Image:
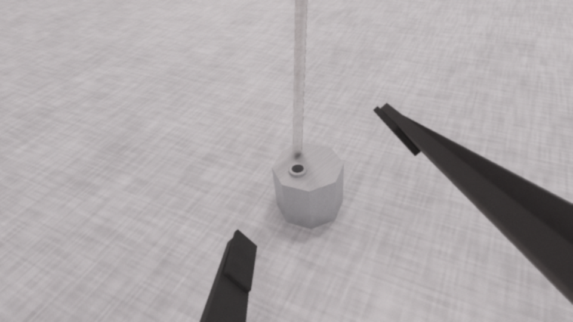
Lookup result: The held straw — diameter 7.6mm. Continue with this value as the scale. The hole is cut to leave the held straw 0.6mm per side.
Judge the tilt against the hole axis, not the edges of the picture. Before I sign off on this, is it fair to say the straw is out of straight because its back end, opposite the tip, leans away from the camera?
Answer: Yes
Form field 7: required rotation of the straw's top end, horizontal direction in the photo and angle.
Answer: Left, 5°
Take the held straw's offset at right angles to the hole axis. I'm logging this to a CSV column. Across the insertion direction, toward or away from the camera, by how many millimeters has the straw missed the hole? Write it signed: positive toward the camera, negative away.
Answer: -20.6
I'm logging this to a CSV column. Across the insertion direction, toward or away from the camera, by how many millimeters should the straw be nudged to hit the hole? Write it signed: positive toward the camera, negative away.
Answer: 20.6
